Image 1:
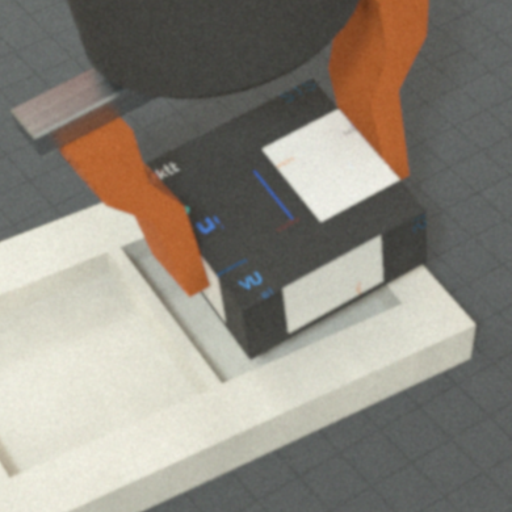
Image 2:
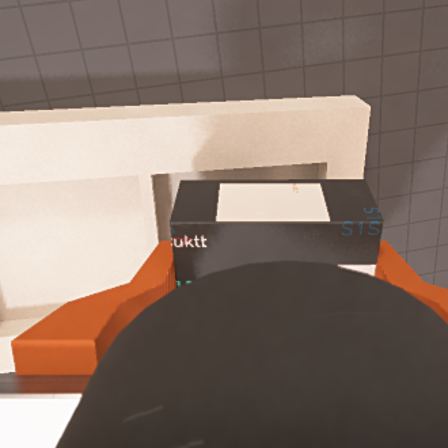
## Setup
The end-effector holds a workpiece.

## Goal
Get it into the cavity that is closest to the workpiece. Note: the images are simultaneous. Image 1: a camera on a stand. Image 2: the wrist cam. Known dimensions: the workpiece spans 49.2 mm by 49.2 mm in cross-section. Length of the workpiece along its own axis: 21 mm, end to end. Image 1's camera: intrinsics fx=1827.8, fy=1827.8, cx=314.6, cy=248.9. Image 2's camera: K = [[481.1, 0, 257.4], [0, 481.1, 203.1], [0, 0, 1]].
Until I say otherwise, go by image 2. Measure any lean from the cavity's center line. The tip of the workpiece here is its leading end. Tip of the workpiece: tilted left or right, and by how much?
Right by 10°
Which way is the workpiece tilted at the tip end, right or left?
Right
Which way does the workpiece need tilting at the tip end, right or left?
Left
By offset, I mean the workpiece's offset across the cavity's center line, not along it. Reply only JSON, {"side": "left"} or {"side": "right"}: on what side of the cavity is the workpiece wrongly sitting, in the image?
{"side": "right"}
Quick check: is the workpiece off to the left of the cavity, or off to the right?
It's off to the right.
